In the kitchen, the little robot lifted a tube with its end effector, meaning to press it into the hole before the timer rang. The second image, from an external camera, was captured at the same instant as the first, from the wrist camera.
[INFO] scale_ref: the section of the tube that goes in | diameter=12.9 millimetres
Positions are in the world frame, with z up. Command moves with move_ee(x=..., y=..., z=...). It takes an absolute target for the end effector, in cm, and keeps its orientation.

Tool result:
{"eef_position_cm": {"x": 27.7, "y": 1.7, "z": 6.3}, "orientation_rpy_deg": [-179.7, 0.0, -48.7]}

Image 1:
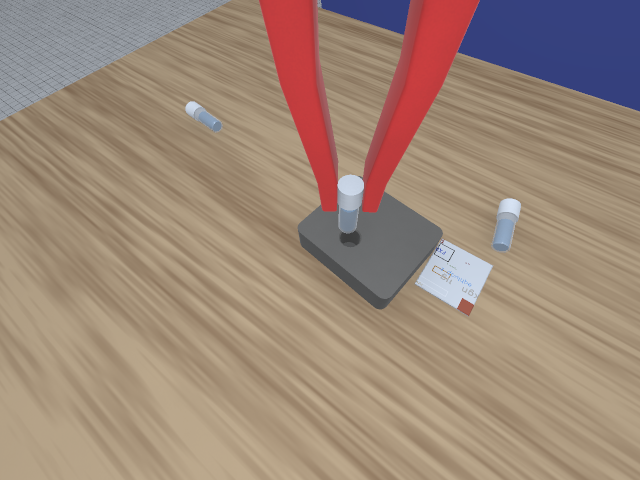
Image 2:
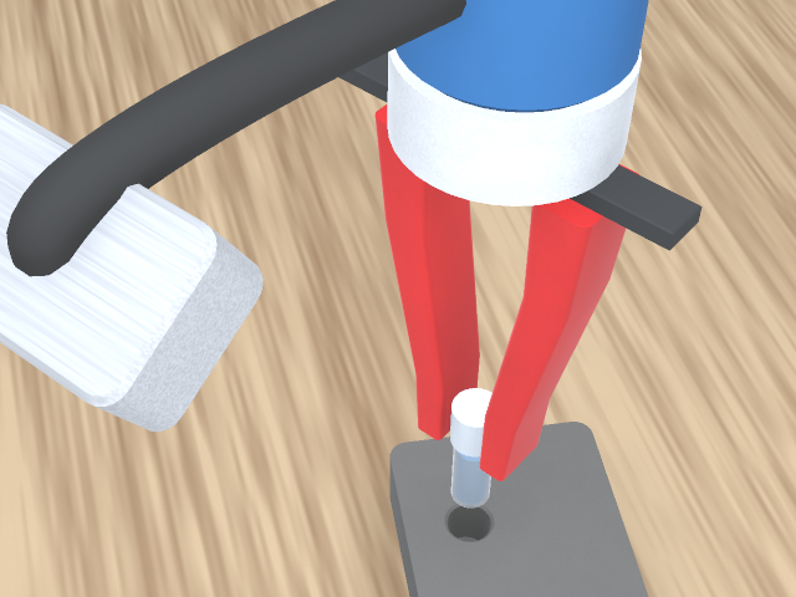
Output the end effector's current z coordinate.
6.3
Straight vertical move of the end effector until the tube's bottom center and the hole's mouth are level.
move_ee(x=27.7, y=1.7, z=5.3)
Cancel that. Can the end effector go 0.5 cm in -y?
move_ee(x=27.7, y=1.2, z=6.3)
